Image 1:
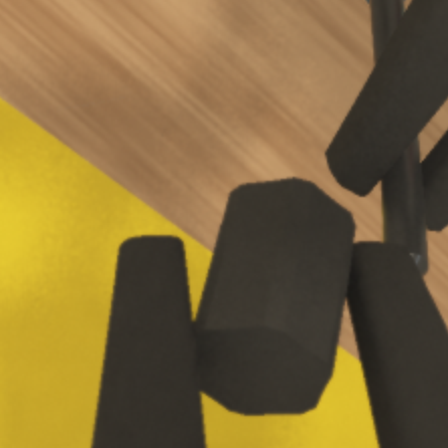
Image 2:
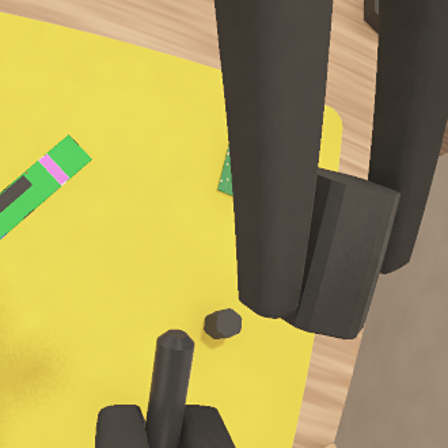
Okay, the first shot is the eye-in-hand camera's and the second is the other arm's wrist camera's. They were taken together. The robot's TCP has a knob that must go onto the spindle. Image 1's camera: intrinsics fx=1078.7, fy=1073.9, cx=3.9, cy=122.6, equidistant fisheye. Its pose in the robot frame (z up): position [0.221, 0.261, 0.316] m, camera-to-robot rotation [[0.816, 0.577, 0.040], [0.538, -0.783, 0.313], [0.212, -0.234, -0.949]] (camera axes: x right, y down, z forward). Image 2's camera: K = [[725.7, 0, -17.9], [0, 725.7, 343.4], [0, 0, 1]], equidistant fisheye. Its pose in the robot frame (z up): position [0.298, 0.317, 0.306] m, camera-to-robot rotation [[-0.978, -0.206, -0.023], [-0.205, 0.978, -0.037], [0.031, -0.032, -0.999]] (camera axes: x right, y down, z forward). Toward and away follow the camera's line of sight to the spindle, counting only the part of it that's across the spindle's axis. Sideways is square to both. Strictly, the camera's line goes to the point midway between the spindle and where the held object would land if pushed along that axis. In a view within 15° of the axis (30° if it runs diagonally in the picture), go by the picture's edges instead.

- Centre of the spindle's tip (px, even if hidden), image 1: (406, 276)
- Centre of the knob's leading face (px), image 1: (287, 224)
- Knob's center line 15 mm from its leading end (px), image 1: (262, 341)
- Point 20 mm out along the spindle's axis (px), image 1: (410, 430)
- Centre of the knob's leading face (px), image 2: (313, 318)
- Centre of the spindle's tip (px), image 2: (176, 333)
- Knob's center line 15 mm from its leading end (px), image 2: (342, 208)
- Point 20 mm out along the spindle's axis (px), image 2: (194, 183)
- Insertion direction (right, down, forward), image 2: [-0.01, 0.90, 0.44]
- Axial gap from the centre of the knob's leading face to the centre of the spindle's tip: 3.8 mm
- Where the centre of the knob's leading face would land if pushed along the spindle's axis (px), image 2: (308, 344)
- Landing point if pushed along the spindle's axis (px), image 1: (288, 197)
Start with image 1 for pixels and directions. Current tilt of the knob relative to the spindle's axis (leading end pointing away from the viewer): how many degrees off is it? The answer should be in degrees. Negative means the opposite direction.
+2
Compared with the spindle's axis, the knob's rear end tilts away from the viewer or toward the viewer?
Toward
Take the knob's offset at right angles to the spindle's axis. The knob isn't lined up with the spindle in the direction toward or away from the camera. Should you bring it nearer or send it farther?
Farther
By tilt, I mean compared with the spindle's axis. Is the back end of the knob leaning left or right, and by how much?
Left, 6°
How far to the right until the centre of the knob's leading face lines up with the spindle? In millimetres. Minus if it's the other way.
+12.7
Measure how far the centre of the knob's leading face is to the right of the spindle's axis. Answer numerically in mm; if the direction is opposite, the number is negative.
-12.7
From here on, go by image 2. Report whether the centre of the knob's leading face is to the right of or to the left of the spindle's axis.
Right
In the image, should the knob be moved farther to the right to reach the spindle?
No
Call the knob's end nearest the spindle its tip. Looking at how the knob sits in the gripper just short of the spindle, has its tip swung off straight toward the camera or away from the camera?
Its tip has swung 4° toward the camera.
